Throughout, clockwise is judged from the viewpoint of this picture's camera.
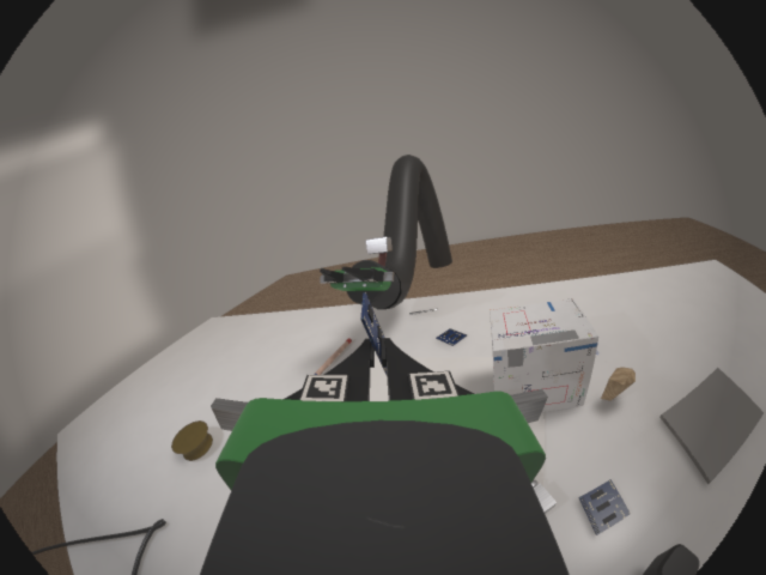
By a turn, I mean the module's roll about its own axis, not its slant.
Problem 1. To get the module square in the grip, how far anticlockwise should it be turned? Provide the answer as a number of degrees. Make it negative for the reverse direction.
-20

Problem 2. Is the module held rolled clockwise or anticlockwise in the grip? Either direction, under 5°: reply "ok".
Anticlockwise
